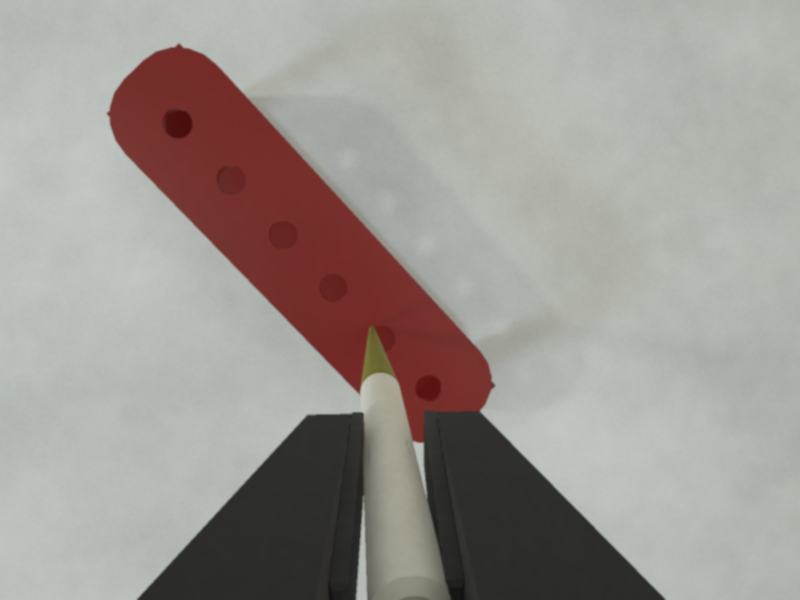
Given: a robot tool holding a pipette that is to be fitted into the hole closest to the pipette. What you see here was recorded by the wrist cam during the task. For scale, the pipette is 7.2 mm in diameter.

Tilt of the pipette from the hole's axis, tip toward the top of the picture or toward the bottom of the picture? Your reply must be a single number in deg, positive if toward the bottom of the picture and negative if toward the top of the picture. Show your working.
Tip at [371, 328]
50 mm back along its center line: [382, 404]
If it were straight, that would be at [367, 377]
The difference has a component of 27.7 px toward the bottom of the picture
At about 5.65 px/mm, that's 27.7 / 5.65 = 4.9 mm
Its back end leans asin(4.9 / 50) = 6° that way, so its tip points toward the top of the picture
Answer: -6
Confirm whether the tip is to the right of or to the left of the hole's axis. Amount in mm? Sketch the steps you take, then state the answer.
Tip at [371, 328], hole at [381, 339]
Gap along the axis ≈ 2.0 mm
Pushed straight in, it lands at [371, 327]
Its miss has a component of 10.0 px to the left
Scale that way ≈ 3.51 px/mm
Offset = 10.0 / 3.51 = 2.8 mm
Answer: Left, 2.8 mm
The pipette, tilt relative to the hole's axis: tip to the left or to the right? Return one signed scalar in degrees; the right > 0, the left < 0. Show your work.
Tip at [371, 328]
50 mm back along its center line: [382, 404]
If it were straight, that would be at [367, 377]
The difference has a component of 14.7 px to the right
At about 5.82 px/mm, that's 14.7 / 5.82 = 2.5 mm
Its back end leans asin(2.5 / 50) = 3° that way, so its tip points to the left
Answer: -3
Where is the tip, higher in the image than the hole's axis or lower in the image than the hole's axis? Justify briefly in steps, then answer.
Tip at [371, 328], hole at [381, 339]
Gap along the axis ≈ 2.0 mm
Pushed straight in, it lands at [371, 327]
Its miss has a component of 11.9 px toward the top of the picture
Scale that way ≈ 3.46 px/mm
Offset = 11.9 / 3.46 = 3.4 mm
Answer: Higher
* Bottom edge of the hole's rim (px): [381, 352]
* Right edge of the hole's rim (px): [395, 338]
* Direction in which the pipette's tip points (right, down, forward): [-0.10, -0.20, 0.97]
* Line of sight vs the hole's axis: 11°
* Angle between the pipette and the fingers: 9°
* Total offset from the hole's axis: 4.5 mm
